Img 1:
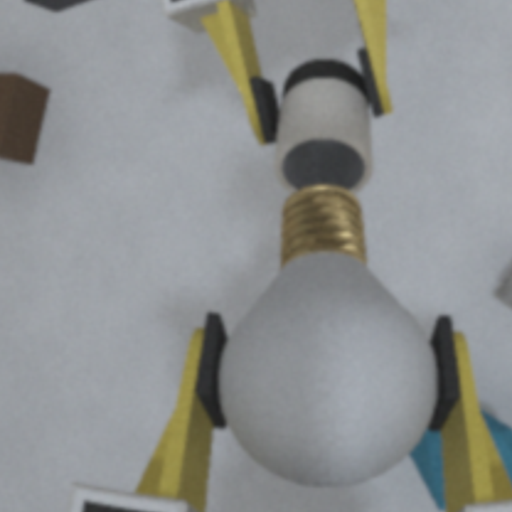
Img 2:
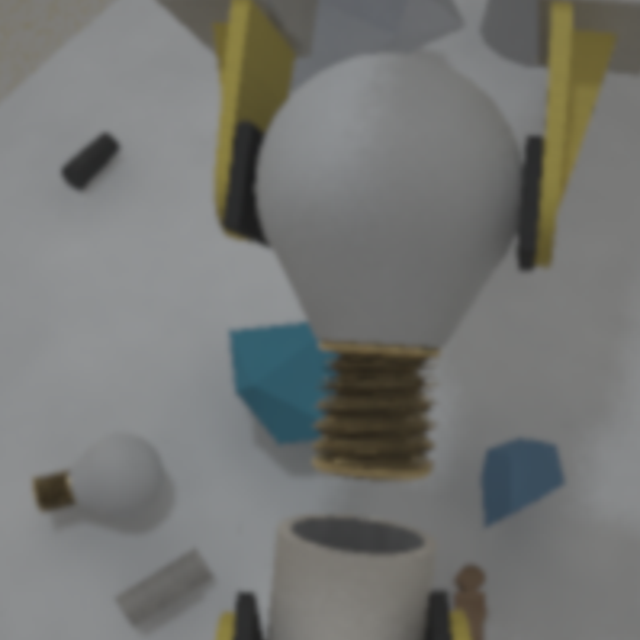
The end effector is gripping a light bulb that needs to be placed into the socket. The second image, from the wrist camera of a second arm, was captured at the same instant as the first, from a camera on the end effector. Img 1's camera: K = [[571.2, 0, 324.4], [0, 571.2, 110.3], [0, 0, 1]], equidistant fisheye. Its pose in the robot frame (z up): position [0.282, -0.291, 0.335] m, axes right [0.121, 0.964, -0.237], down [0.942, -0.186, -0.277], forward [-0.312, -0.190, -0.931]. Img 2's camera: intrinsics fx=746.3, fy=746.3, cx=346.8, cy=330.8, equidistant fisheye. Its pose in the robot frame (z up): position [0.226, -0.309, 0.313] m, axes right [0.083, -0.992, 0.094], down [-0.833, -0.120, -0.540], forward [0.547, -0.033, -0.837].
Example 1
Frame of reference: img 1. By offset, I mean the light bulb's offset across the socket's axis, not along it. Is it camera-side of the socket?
No.

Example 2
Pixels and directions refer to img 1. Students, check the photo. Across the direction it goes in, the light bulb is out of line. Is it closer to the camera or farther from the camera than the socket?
Farther

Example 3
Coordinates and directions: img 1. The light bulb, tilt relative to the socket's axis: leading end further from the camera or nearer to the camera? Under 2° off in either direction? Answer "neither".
neither

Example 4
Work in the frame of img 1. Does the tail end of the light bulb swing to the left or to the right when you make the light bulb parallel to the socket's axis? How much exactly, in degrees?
3° left

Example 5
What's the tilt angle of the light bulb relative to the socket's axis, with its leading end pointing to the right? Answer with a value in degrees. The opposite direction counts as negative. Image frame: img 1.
-3
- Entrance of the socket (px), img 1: (323, 169)
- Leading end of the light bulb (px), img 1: (321, 209)
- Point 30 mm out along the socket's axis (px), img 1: (320, 289)
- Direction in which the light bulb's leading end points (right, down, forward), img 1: [-0.03, -0.65, 0.76]
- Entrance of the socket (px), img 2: (357, 534)
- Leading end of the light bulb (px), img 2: (371, 470)
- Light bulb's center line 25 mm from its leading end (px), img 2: (384, 284)
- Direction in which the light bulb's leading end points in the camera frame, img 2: [-0.07, 1.00, -0.02]
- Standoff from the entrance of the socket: 8 mm
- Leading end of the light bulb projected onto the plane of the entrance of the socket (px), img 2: (364, 528)
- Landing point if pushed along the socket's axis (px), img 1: (322, 181)
